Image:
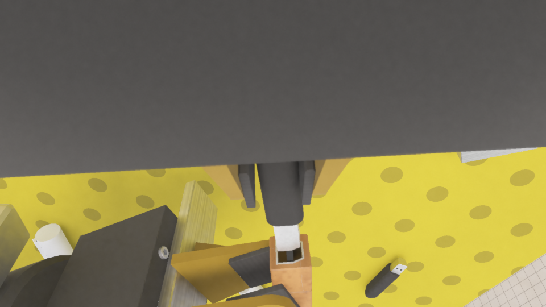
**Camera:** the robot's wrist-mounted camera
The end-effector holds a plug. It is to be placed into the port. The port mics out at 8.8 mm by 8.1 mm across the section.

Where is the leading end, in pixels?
(289, 241)
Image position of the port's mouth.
(289, 250)
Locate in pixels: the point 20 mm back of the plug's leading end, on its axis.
(282, 195)
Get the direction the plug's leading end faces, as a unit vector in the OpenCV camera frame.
[0.12, 0.82, 0.55]
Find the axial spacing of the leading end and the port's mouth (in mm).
3
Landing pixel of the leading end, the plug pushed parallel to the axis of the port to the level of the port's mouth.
(289, 247)
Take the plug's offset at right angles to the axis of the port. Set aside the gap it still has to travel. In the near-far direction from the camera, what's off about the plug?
It's too far from the camera.
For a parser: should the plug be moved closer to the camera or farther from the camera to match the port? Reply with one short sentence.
It should be moved closer to the camera.
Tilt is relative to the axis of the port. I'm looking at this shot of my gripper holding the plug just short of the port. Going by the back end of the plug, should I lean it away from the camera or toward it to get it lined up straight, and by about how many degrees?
Toward the camera, 4°
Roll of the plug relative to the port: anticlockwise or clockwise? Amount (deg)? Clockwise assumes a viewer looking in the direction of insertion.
4° clockwise
